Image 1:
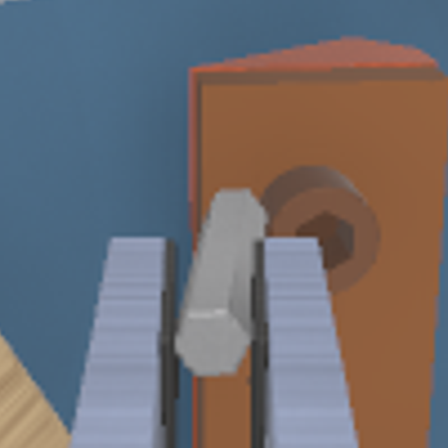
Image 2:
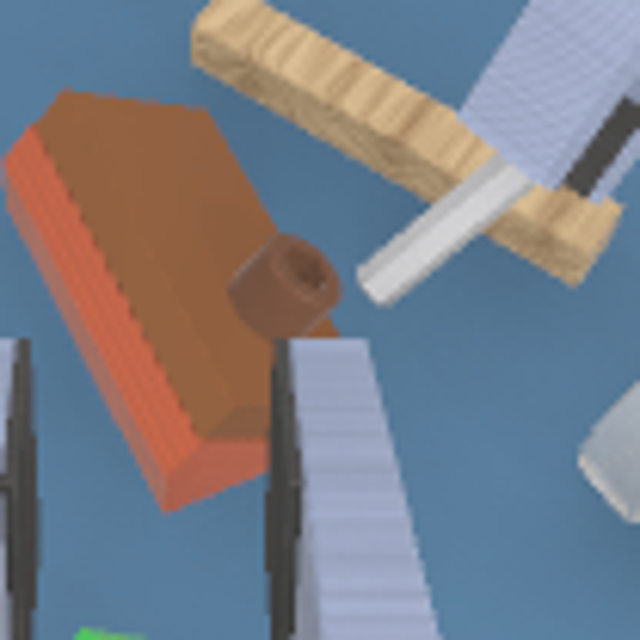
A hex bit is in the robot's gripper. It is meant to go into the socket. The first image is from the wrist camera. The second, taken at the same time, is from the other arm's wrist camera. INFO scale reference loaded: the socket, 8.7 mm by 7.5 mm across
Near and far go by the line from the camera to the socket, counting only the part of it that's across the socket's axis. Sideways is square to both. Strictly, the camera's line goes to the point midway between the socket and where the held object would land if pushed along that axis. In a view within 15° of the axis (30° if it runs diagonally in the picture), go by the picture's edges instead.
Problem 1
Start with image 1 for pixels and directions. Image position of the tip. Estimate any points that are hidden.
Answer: (235, 215)
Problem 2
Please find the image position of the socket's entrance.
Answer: (324, 243)
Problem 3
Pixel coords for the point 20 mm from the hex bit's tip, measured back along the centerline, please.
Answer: (224, 272)
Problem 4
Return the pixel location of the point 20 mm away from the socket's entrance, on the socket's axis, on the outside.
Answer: (360, 302)
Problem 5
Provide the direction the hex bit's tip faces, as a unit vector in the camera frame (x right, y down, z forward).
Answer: [0.07, -0.35, 0.93]
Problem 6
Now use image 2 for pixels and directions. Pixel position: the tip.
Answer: (370, 289)
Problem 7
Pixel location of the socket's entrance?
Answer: (306, 268)
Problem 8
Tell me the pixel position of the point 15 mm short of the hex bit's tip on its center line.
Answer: (442, 230)
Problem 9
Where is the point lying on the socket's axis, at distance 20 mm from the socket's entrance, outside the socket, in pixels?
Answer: (387, 182)
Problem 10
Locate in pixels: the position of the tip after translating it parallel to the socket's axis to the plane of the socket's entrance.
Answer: (367, 293)
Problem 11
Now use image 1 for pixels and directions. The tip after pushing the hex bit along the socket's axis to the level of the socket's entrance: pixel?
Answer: (234, 213)
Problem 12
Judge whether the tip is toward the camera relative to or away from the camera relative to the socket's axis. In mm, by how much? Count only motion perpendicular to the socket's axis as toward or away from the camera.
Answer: 9 mm toward
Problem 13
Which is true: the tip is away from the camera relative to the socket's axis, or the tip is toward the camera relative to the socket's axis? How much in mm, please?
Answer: 9 mm toward
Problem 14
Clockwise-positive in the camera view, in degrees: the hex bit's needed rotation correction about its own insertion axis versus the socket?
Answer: -23°
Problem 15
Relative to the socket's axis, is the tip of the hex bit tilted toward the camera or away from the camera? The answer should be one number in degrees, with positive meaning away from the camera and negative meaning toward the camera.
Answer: 5
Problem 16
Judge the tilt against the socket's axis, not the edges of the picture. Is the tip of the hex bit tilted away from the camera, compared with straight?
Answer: Yes
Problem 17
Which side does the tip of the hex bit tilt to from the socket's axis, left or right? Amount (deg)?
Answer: 10° right
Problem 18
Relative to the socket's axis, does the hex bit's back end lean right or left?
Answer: Left
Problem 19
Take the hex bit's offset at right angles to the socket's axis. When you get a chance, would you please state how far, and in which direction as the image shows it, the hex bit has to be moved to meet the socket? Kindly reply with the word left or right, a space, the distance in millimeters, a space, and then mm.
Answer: right 8 mm
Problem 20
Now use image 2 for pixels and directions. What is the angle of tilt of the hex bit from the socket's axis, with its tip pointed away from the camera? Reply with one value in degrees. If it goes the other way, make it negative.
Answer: -10
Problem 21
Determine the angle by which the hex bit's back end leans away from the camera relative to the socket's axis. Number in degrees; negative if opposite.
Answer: 10
